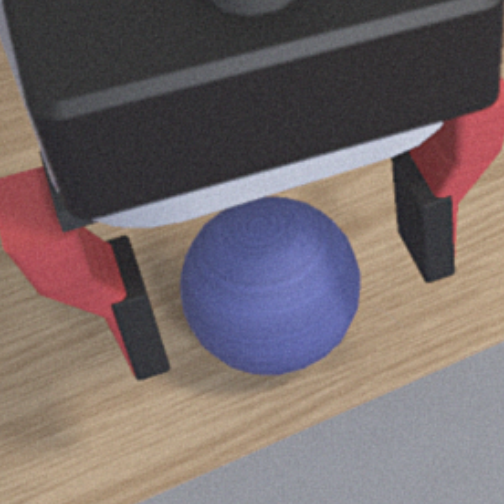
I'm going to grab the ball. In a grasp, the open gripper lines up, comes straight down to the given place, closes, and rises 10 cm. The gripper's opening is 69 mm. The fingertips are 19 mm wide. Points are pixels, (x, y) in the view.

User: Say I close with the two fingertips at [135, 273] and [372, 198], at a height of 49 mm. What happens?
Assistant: It slips out of the fingers as they lift.
